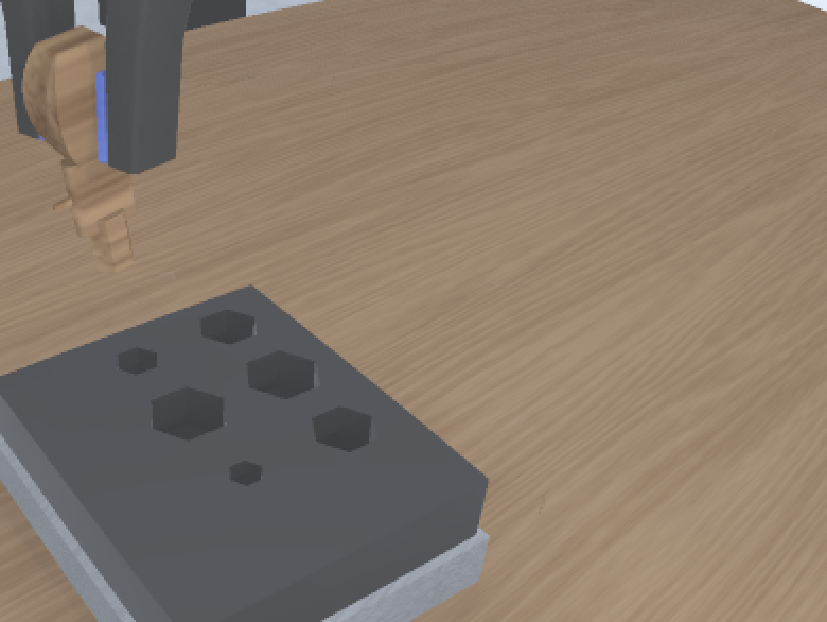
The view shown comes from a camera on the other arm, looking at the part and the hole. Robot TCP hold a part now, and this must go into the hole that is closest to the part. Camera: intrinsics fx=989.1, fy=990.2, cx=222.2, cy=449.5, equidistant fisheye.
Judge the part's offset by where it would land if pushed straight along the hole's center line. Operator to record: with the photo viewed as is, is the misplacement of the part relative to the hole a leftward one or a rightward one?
Leftward
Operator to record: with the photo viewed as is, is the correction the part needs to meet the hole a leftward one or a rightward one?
Rightward
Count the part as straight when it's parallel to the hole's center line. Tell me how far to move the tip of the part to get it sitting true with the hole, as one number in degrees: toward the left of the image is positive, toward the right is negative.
6°
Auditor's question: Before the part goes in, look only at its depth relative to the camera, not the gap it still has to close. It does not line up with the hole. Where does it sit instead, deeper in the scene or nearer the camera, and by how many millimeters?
Deeper in the scene, 5.7 mm
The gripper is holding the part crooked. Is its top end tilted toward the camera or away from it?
toward
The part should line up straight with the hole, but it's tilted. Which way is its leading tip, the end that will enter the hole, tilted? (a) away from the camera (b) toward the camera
a
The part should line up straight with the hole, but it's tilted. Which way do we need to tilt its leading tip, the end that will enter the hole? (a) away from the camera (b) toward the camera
b
